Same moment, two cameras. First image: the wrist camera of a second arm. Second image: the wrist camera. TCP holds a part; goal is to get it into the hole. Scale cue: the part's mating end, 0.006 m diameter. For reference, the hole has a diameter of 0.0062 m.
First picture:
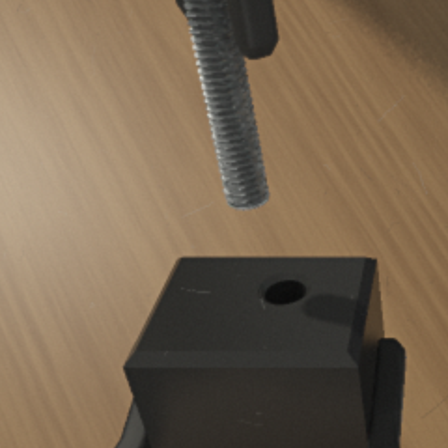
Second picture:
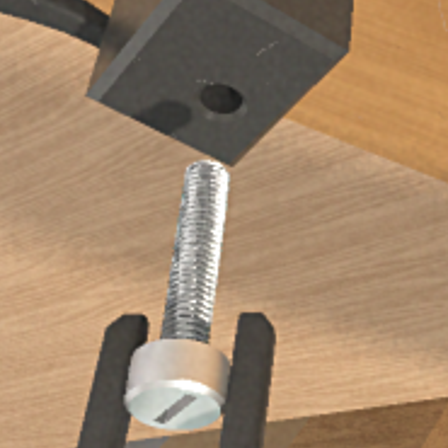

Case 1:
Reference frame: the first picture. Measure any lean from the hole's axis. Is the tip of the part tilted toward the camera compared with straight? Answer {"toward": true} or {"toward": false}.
{"toward": true}
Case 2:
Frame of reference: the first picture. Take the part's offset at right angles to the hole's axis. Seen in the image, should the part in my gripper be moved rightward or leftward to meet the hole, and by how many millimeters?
Rightward, 3 mm
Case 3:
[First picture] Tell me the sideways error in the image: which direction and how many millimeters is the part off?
Left, 3 mm
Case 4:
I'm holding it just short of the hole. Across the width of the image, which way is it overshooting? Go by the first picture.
To the left.
